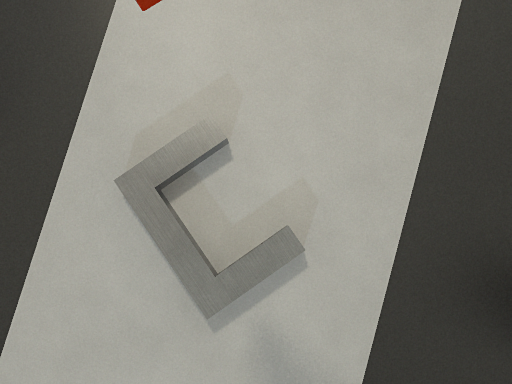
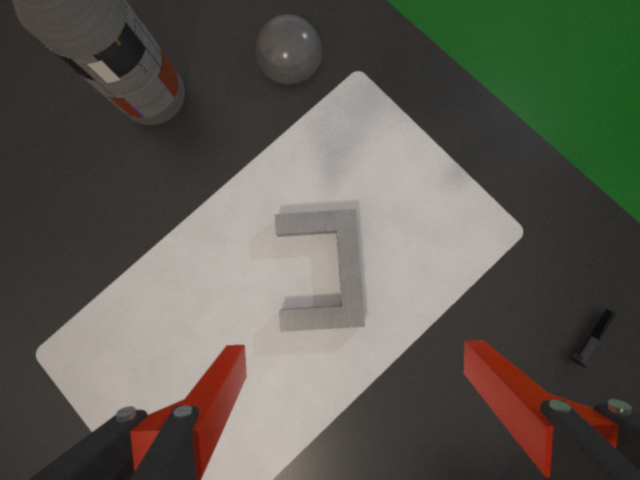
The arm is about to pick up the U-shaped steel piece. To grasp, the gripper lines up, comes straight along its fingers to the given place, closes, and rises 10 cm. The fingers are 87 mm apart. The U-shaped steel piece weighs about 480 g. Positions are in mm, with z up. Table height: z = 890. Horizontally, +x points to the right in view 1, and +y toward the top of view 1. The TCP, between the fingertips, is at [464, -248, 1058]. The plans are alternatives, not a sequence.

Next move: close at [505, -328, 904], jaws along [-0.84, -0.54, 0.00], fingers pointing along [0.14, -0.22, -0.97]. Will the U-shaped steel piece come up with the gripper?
No.

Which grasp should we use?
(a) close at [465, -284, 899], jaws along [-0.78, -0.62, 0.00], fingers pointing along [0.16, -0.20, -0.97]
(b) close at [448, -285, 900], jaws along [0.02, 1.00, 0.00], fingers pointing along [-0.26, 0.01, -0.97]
(a)

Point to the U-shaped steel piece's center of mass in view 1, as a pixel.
[199, 223]

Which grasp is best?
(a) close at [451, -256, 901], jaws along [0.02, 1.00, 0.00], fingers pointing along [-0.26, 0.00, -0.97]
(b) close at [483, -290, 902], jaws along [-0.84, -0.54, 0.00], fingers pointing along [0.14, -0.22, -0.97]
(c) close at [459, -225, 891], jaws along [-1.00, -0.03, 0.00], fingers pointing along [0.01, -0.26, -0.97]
(b)

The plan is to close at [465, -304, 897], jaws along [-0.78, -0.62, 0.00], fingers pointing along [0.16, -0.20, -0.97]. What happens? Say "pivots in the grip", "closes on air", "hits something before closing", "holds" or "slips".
holds

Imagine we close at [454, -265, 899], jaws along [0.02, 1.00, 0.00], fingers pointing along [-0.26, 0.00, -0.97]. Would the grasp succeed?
No.

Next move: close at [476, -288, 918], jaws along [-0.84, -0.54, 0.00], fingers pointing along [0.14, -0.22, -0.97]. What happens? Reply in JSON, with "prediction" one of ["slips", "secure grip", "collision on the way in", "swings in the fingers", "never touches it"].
{"prediction": "never touches it"}

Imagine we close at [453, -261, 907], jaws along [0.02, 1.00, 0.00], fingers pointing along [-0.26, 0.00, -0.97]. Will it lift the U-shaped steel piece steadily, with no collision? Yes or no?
No

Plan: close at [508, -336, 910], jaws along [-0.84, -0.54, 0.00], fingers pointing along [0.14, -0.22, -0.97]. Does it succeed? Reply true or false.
false

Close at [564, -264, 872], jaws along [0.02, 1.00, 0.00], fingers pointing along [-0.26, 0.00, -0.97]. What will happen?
A finger hits the table on the way in.
